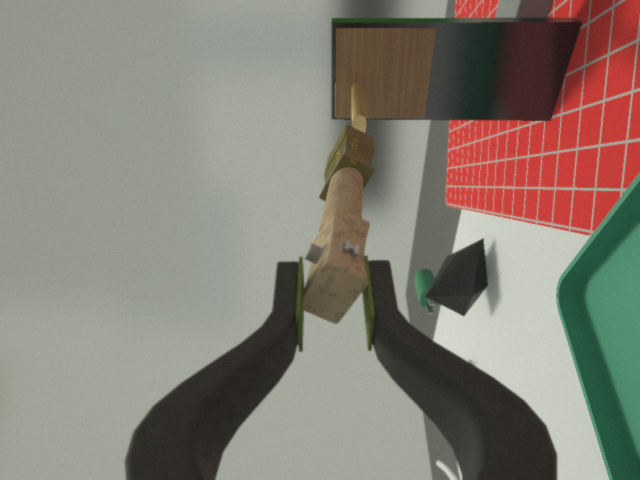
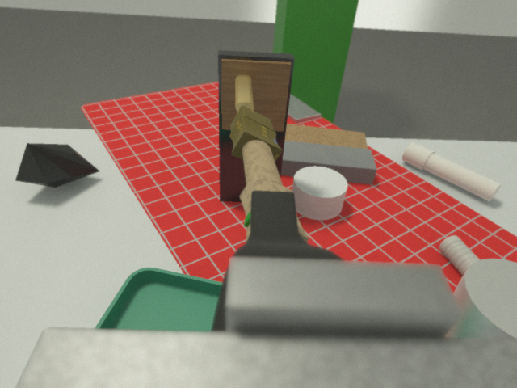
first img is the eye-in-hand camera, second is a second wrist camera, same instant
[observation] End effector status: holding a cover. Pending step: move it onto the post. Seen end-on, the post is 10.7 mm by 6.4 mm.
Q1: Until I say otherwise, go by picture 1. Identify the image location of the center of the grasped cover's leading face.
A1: (350, 148)
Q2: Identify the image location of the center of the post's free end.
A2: (358, 126)
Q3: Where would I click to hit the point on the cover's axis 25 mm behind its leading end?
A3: (347, 175)
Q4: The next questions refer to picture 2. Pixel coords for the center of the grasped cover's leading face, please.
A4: (250, 123)
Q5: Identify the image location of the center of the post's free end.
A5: (244, 107)
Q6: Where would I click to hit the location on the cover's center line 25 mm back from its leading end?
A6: (255, 145)
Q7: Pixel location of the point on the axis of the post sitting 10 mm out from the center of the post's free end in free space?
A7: (245, 115)
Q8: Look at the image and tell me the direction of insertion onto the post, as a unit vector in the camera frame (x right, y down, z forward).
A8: [-0.06, -0.63, 0.77]
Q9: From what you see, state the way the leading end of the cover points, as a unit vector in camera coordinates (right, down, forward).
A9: [-0.12, -0.58, 0.80]
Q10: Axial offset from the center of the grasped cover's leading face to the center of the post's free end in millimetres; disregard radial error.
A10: 28 mm
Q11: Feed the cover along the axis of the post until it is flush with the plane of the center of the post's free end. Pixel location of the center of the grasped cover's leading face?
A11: (248, 100)
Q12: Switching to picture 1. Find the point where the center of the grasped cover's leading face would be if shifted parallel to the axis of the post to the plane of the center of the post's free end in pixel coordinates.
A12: (350, 121)
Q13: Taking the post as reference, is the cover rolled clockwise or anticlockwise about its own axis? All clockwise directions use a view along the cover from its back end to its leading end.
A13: clockwise
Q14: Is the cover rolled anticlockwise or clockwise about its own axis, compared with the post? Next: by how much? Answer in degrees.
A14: clockwise, 27°
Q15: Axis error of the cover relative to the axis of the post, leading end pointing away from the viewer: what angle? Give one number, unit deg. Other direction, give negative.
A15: +3
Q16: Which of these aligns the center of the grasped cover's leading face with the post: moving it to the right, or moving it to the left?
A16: right
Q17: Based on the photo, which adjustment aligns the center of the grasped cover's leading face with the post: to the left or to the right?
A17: right
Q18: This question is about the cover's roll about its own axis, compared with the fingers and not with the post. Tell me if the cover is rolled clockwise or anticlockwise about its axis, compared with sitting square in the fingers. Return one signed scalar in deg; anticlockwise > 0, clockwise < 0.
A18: -27
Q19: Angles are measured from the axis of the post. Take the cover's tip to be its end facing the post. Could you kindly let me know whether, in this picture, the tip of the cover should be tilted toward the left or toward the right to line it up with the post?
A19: The tip should be tilted toward the left.
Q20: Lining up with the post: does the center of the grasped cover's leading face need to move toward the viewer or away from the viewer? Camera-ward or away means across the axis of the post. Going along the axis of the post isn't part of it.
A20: away
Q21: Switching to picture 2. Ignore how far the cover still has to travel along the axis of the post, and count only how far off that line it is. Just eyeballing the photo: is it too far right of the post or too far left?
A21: It's too far right.
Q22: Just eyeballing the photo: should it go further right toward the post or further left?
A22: It should go further left.
